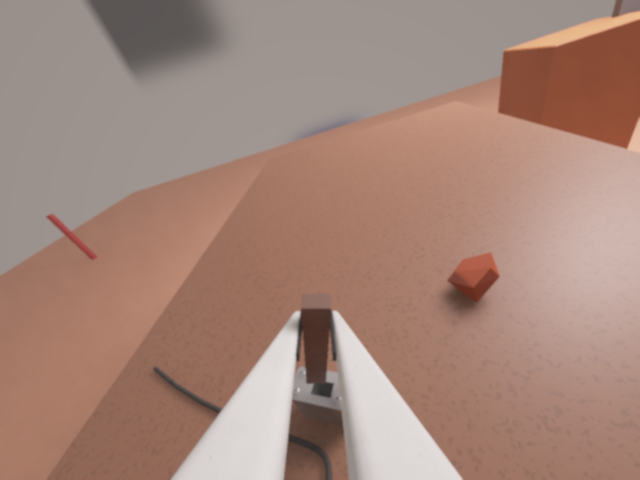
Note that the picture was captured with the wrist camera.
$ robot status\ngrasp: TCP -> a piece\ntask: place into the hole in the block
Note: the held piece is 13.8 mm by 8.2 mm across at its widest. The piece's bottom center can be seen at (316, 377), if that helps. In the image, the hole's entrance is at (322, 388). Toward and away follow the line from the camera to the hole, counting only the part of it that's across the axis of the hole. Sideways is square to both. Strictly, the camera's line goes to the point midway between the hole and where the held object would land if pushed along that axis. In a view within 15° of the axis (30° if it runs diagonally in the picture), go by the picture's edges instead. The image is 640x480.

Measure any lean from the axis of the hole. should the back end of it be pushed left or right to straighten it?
left

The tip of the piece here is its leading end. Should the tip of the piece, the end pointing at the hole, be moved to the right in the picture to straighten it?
Yes

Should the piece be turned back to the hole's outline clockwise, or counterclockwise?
clockwise

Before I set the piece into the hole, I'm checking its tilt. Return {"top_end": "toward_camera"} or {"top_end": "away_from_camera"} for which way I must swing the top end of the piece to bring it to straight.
{"top_end": "away_from_camera"}

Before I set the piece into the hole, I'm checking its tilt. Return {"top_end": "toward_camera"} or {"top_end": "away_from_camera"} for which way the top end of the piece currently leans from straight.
{"top_end": "toward_camera"}

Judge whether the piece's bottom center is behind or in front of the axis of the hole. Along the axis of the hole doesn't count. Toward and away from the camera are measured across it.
Behind

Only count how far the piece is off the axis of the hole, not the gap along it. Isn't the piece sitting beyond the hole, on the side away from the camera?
Yes

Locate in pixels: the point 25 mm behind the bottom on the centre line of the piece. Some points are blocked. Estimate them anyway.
(316, 362)

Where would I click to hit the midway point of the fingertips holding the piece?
(316, 313)

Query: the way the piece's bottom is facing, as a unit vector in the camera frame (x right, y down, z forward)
[-0.01, 0.75, 0.66]

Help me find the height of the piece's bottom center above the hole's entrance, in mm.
11

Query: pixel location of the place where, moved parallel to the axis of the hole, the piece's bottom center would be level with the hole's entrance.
(320, 384)

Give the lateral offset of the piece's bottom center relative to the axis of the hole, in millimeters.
3
